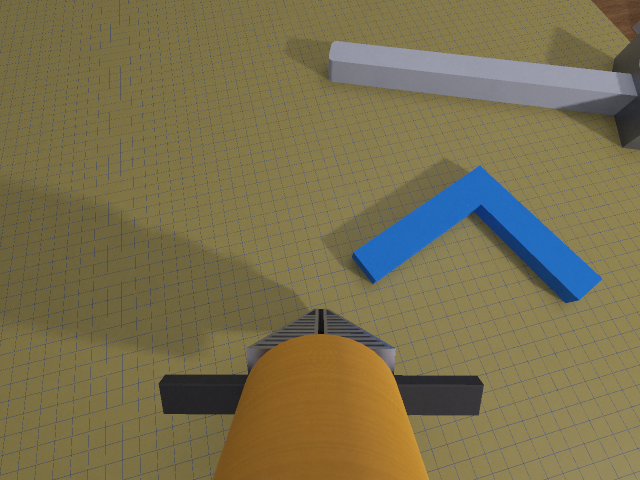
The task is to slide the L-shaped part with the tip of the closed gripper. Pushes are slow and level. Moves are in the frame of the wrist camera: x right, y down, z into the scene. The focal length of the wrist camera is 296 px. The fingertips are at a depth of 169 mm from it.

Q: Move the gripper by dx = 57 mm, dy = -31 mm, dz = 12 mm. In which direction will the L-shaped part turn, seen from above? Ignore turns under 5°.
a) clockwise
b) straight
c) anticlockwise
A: b

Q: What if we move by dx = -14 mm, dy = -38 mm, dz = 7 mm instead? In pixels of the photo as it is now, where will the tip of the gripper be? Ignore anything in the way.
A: (297, 254)
